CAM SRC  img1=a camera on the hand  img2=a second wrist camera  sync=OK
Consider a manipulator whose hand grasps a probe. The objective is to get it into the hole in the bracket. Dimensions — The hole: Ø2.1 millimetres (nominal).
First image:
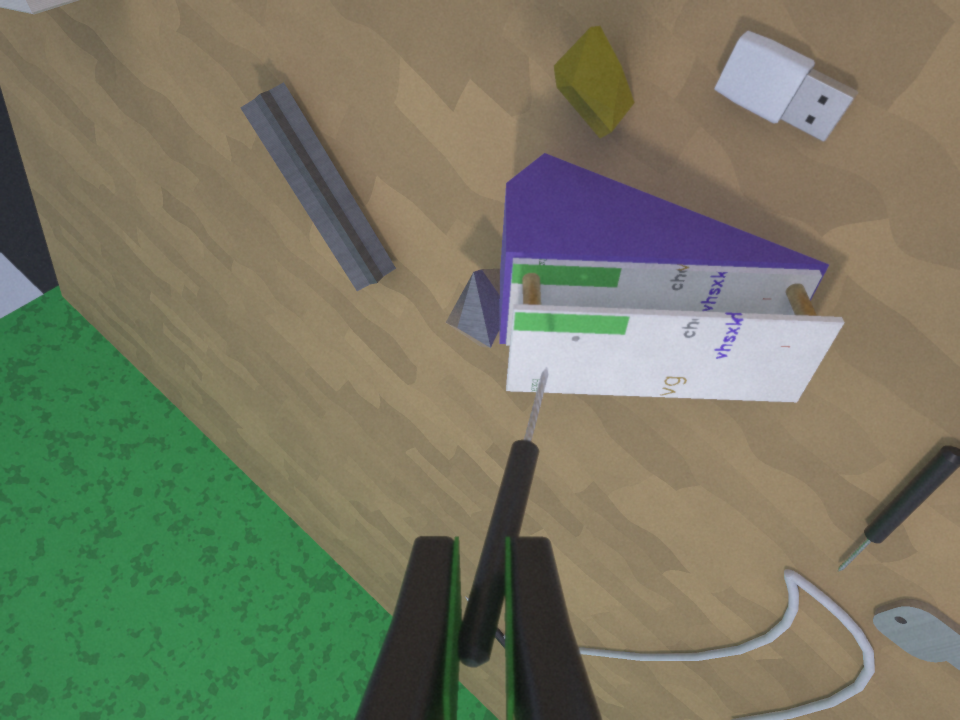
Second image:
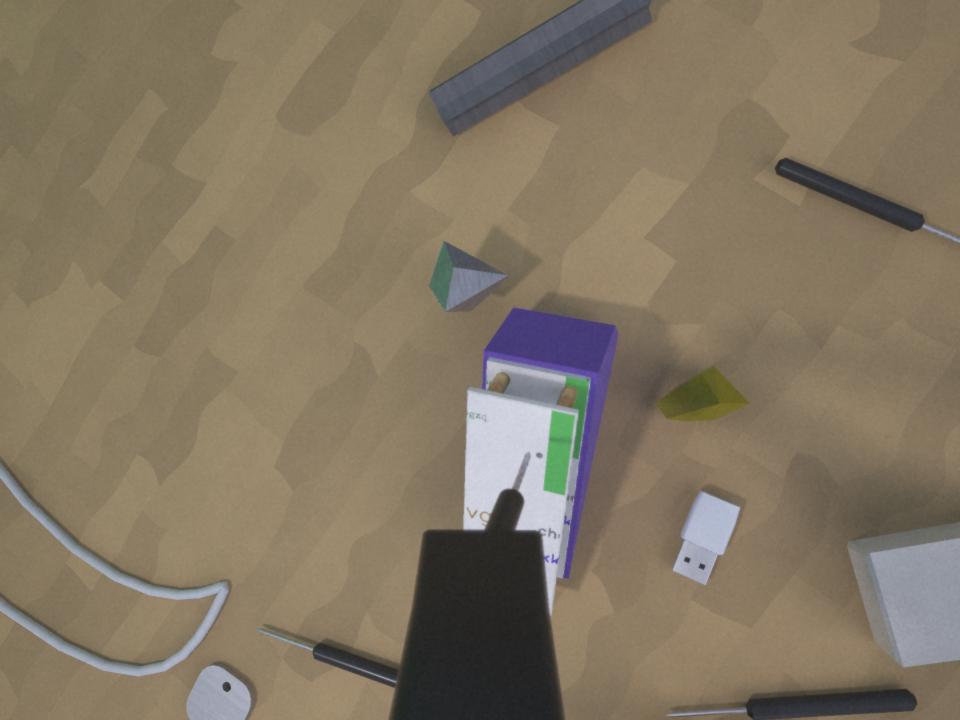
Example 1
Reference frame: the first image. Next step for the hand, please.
Swing the probe's tail end 12° right and 7° to the far side, pivoting on its tip. Shift the probe 8 mm right. Then guide it straight in.
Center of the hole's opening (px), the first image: x=575, y=338
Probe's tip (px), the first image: x=546, y=367
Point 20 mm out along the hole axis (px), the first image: x=581, y=396
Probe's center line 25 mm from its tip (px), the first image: x=528, y=437
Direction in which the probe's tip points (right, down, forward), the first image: [0.24, -0.65, 0.72]
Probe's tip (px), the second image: x=529, y=452
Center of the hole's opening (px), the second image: x=539, y=455
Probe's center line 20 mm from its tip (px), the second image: x=517, y=484
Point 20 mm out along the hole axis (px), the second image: x=521, y=498
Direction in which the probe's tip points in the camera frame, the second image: [0.22, -0.28, 0.93]
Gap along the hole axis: 10 mm
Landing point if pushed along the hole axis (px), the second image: x=537, y=432
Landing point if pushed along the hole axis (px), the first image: x=545, y=340
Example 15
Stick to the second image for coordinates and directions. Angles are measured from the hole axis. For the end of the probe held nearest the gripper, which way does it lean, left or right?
right
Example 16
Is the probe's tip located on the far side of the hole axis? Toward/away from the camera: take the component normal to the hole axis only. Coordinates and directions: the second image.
No
